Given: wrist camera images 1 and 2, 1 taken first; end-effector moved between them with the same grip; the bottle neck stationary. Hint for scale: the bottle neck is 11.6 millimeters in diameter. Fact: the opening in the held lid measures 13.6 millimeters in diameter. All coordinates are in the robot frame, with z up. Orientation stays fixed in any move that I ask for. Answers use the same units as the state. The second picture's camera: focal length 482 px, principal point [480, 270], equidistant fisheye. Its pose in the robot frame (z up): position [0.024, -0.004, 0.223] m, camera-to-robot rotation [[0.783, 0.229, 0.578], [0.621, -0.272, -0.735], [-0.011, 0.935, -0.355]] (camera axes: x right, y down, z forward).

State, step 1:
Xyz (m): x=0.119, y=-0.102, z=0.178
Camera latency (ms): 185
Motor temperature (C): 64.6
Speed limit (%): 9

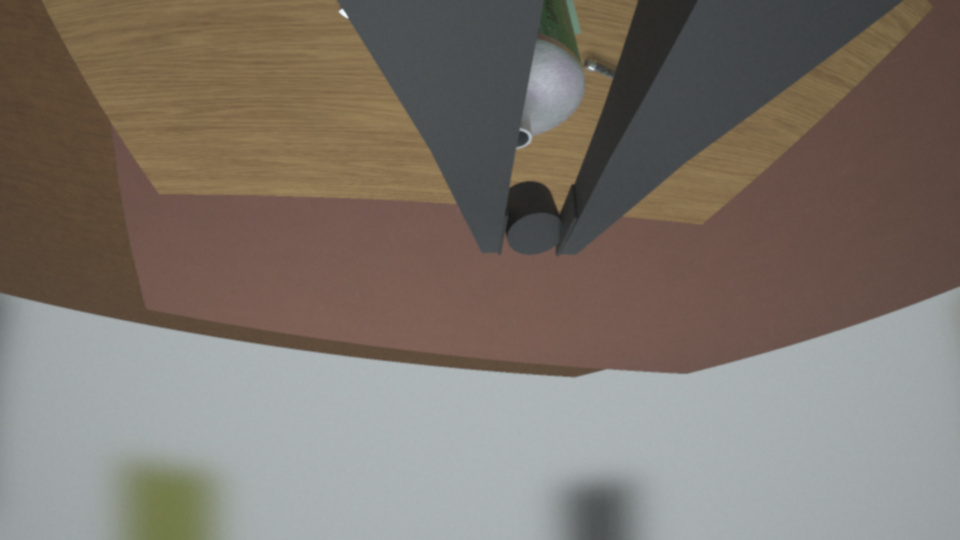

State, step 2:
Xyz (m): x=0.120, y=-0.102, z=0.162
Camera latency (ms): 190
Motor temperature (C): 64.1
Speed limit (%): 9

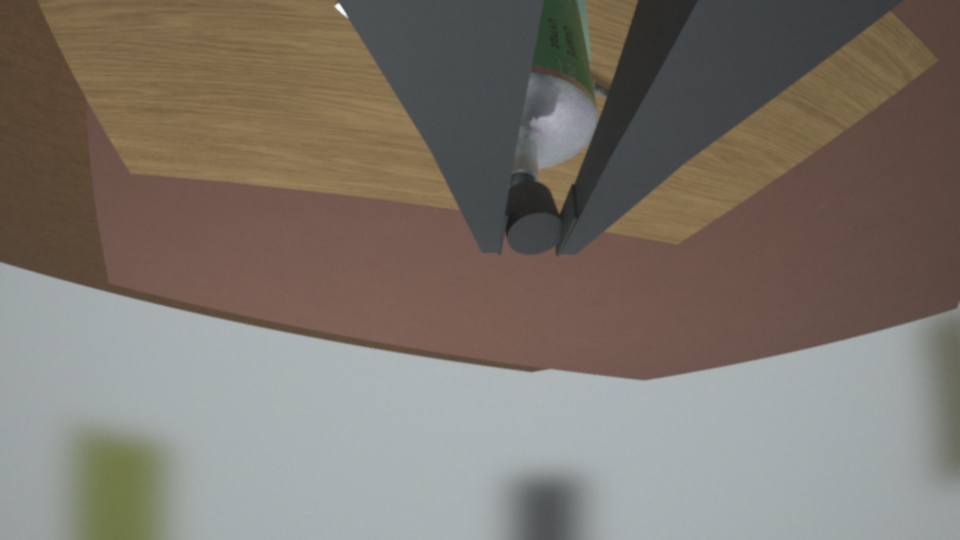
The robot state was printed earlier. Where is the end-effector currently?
x=0.120, y=-0.102, z=0.162
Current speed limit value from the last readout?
9%
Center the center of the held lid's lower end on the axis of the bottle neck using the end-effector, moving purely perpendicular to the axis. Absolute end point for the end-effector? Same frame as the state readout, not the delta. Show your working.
Now at x=0.120, y=-0.102, z=0.162
Move by x=-0.003, y=0.001, z=0.000
x: 0.120 - 0.003 = 0.117
y: -0.102 + 0.001 = -0.101
z: 0.162 + 0.000 = 0.162
Final answer: x=0.117, y=-0.101, z=0.162
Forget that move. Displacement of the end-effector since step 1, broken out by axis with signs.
x=0.001, y=0.000, z=-0.016
